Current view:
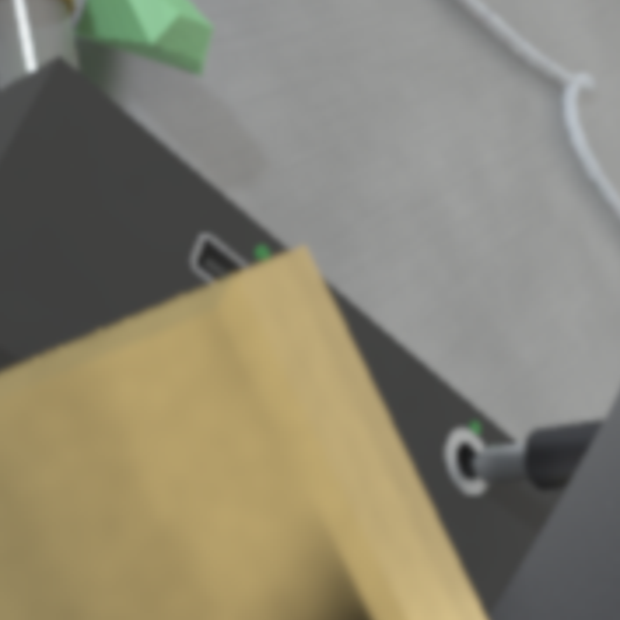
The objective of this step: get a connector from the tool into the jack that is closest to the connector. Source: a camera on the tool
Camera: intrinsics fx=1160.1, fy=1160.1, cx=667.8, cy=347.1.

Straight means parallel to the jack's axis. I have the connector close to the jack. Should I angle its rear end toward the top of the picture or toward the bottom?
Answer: Top
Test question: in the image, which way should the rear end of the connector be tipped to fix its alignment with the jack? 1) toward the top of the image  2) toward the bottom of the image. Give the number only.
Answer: 1
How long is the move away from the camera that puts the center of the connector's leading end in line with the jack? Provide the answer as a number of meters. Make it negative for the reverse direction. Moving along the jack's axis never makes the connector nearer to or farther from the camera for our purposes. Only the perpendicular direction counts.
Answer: -0.0008
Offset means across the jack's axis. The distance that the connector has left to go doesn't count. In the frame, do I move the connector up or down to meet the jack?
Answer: up
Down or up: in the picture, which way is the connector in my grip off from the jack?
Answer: down
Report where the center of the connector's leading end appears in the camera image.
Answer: [482, 466]
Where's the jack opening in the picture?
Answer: [468, 461]
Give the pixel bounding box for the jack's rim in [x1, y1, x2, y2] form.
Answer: [454, 441, 481, 481]
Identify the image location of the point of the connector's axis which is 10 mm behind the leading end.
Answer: [536, 459]
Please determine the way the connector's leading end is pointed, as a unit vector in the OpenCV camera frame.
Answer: [-0.87, 0.15, 0.47]
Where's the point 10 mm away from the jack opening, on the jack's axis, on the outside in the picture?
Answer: [522, 445]
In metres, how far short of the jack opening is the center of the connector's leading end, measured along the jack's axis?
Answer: 0.0017 m
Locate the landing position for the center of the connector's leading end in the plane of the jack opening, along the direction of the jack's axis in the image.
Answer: [473, 469]
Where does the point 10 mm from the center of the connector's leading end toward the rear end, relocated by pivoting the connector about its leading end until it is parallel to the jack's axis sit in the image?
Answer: [537, 451]
